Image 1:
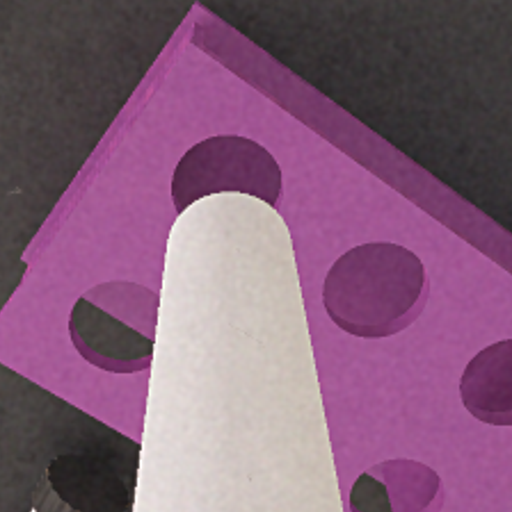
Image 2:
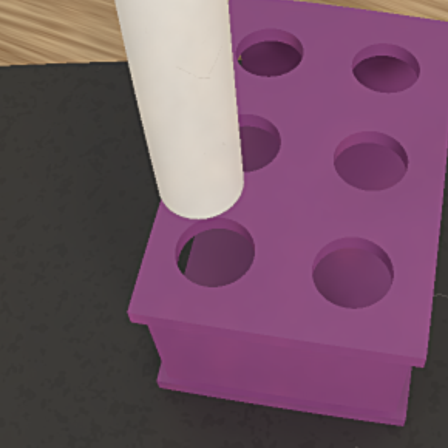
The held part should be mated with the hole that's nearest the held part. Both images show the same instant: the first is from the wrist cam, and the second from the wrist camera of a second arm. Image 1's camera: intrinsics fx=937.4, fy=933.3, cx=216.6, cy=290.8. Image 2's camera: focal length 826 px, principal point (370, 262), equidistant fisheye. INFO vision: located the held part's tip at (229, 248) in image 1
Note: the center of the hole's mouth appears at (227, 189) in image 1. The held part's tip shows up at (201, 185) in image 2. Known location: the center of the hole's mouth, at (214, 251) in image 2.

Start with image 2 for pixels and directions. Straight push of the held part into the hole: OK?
Yes. It's lined up and straight, so push it straight in.

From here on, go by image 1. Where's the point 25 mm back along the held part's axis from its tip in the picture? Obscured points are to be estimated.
(231, 313)

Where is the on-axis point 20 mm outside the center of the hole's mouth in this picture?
(228, 224)

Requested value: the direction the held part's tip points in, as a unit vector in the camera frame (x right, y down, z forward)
[0.00, -0.42, 0.91]

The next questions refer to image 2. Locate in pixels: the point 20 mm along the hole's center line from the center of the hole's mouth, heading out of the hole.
(208, 212)

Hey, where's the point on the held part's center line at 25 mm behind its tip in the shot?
(190, 120)

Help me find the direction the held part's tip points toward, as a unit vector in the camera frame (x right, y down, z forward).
[-0.07, 0.49, 0.87]

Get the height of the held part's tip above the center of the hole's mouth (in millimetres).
33

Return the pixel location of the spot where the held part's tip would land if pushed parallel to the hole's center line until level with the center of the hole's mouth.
(213, 252)

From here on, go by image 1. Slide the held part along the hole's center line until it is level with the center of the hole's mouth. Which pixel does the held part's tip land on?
(227, 187)
